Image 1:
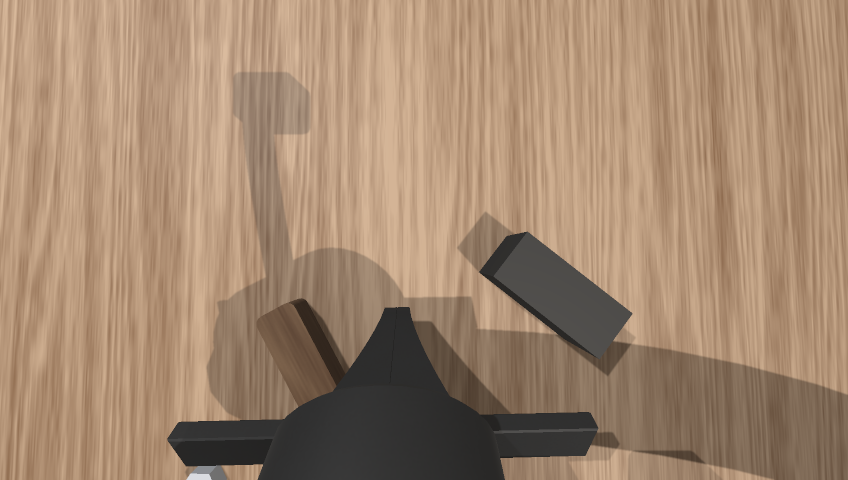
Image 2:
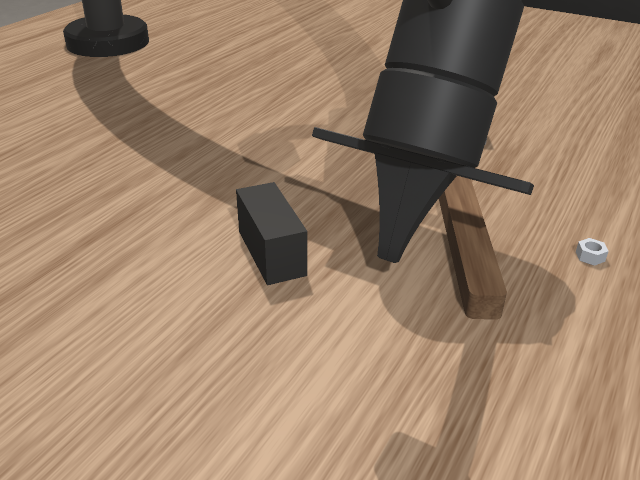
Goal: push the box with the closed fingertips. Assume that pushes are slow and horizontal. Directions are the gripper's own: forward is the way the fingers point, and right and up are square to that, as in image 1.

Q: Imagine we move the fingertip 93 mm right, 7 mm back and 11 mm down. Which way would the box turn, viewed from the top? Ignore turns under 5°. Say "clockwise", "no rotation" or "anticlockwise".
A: anticlockwise
